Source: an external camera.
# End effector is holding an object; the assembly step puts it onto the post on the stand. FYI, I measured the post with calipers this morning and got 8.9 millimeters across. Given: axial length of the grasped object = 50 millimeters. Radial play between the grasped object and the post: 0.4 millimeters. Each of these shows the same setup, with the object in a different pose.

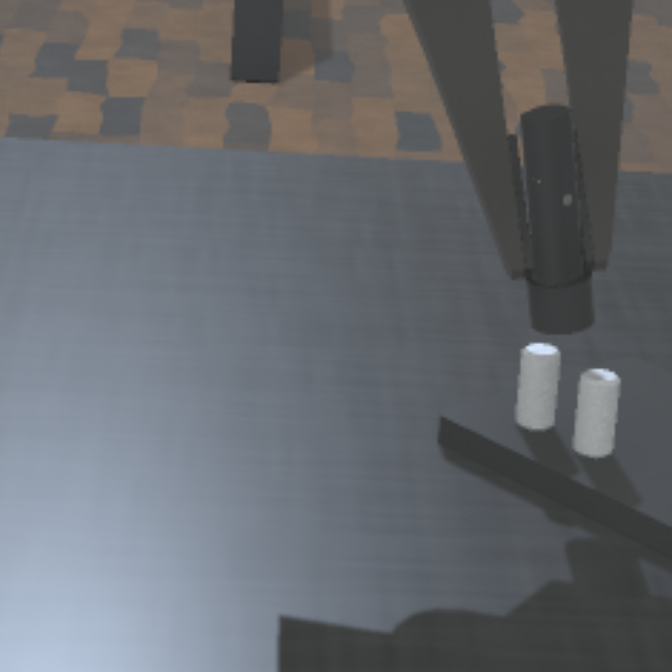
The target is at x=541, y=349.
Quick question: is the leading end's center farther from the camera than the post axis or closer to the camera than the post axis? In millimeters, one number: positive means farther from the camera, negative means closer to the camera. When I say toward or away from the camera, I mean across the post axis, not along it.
-3
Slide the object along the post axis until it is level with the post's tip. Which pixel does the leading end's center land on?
x=559, y=356

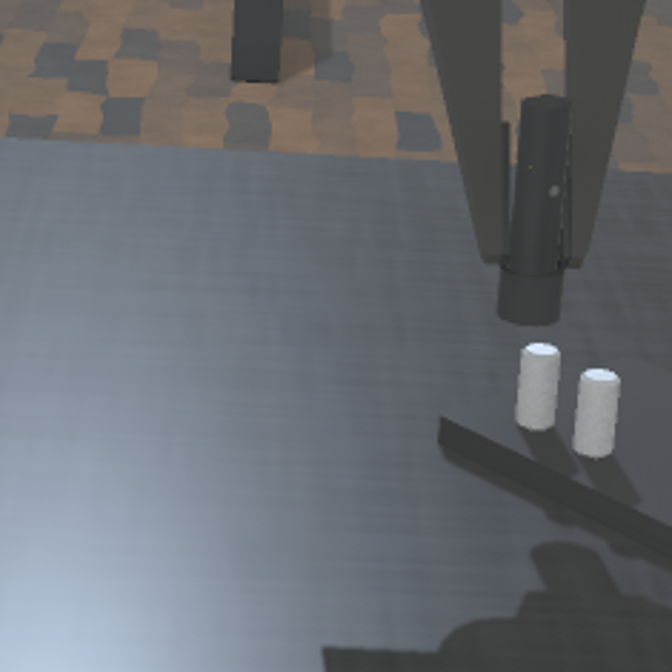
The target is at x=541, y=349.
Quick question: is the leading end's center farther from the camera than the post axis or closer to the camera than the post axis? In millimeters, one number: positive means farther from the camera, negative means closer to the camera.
-5
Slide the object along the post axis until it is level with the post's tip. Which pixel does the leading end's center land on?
x=524, y=355

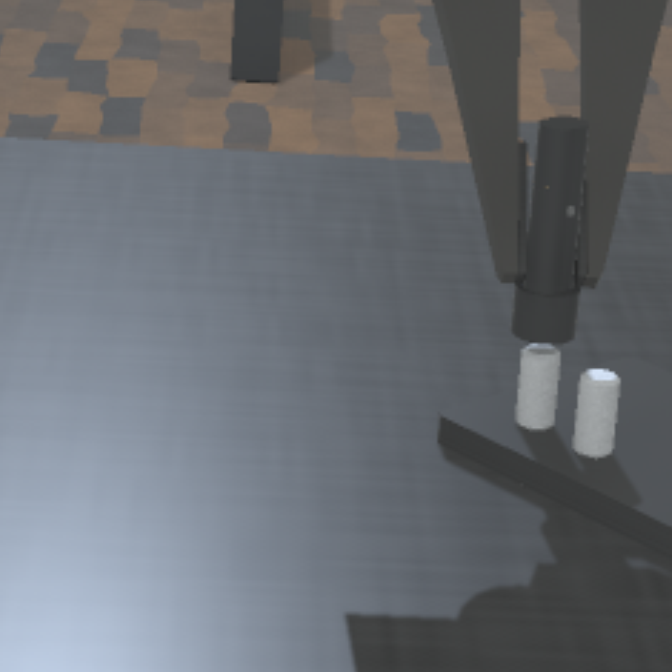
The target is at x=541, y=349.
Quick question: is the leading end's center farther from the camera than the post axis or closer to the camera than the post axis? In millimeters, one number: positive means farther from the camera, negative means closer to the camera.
0
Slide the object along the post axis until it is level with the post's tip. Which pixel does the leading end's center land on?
x=541, y=349

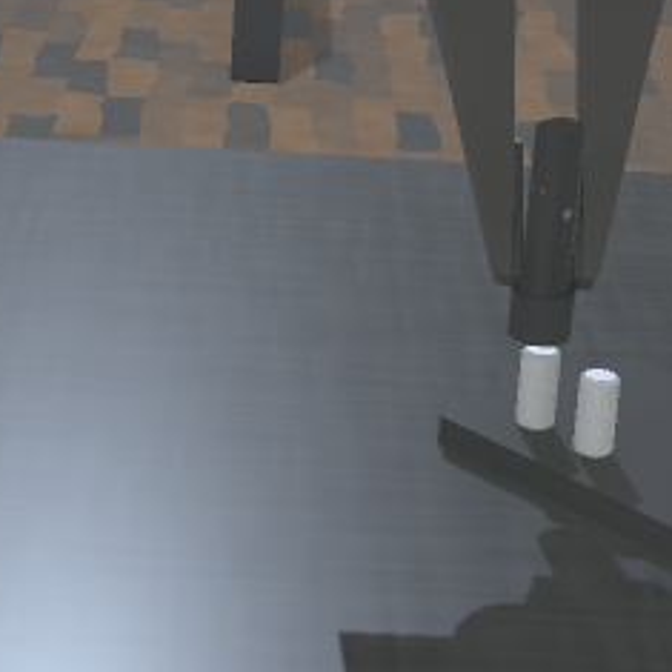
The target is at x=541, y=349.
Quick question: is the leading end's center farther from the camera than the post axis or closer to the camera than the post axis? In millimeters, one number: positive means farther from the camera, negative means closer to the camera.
-4
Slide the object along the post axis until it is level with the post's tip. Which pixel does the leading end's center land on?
x=536, y=354

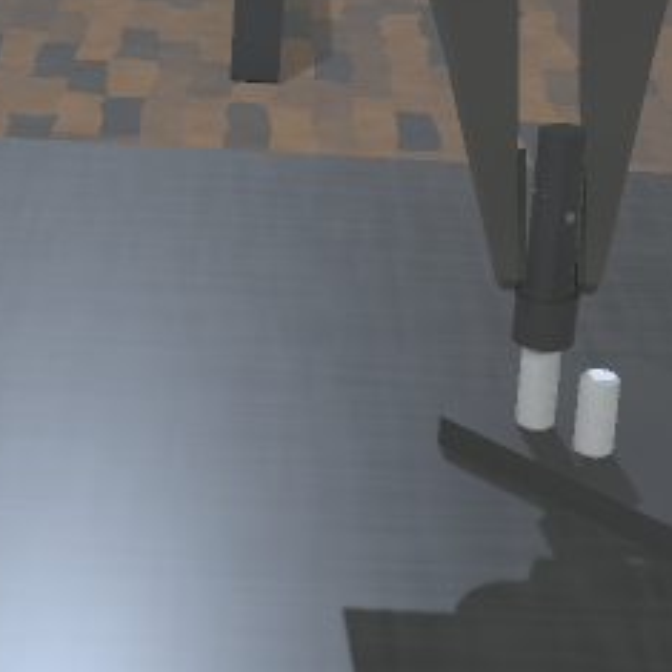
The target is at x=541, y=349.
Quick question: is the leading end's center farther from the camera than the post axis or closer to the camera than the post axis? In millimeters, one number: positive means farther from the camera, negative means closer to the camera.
0
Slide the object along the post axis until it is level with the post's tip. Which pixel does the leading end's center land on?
x=541, y=349

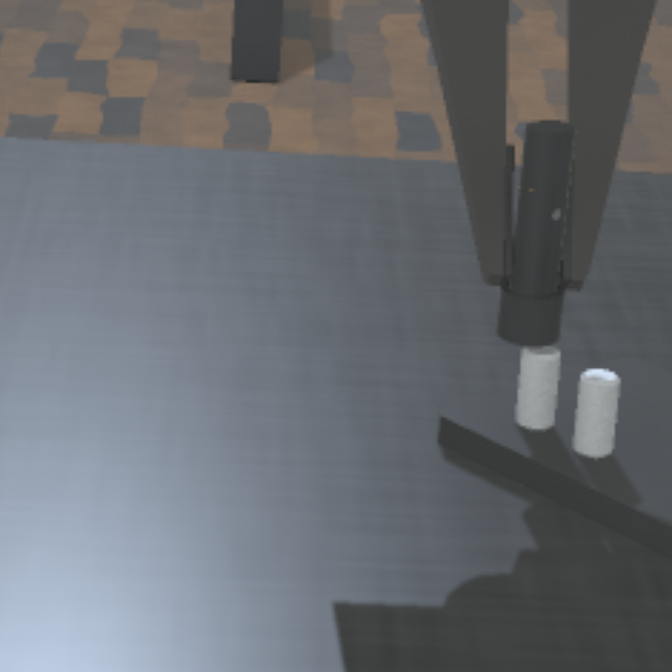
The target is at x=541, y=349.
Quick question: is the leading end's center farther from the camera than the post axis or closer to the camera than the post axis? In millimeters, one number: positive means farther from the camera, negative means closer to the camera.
3
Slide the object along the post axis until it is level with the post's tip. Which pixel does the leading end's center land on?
x=527, y=343

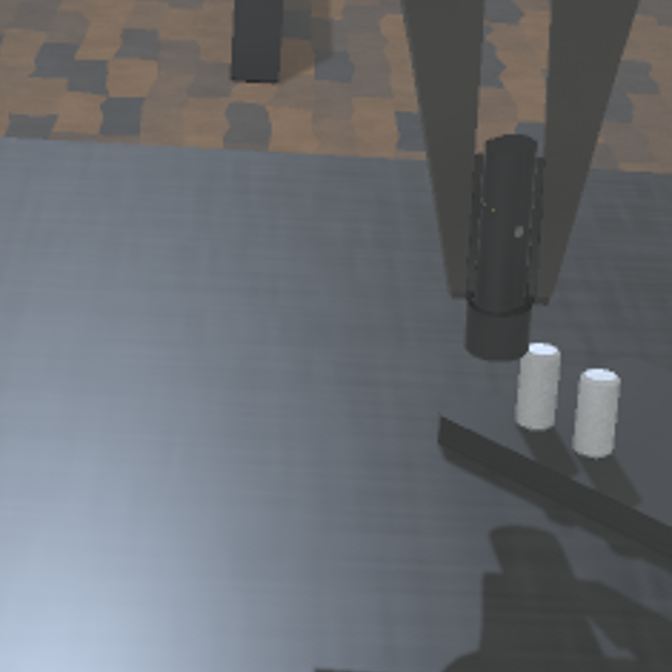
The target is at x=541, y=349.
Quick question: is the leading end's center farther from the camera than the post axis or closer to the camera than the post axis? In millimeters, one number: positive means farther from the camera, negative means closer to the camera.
-8
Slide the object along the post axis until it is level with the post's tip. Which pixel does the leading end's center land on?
x=495, y=357

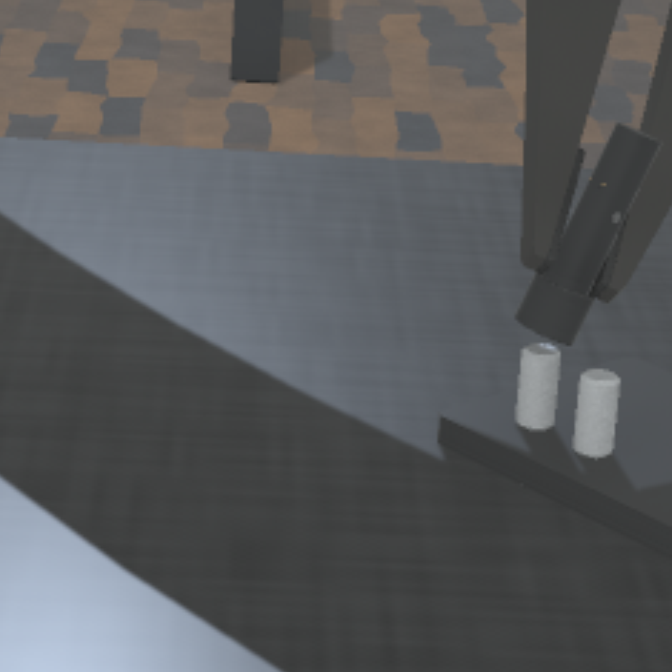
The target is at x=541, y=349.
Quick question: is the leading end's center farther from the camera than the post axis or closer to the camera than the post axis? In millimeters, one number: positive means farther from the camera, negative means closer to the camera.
-2
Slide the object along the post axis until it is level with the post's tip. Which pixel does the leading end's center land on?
x=541, y=351
